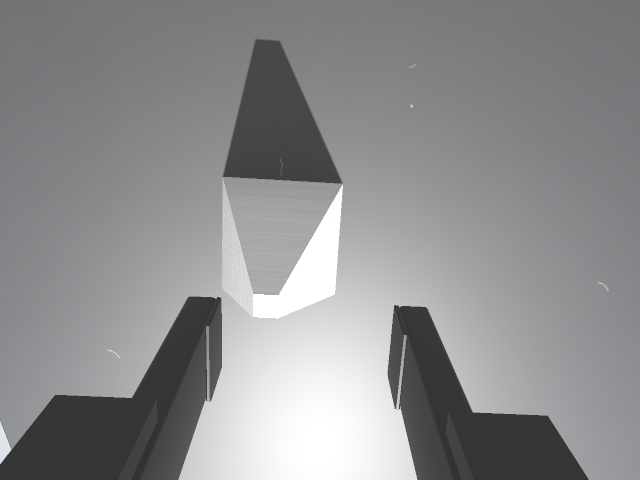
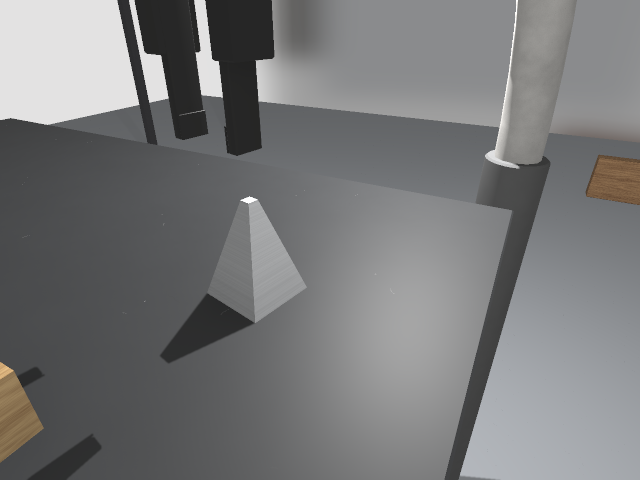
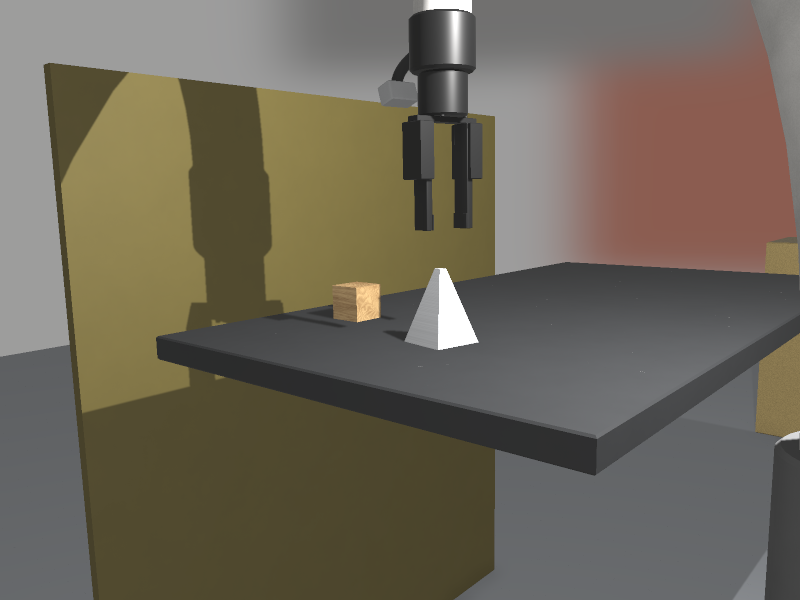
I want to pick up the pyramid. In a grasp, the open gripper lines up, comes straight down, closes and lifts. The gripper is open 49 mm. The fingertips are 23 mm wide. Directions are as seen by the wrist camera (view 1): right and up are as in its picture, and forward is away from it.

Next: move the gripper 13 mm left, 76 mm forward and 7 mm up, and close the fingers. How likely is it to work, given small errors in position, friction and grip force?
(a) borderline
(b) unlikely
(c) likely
c

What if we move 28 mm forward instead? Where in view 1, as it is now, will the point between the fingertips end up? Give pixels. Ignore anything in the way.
[308, 322]

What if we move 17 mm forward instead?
[307, 327]
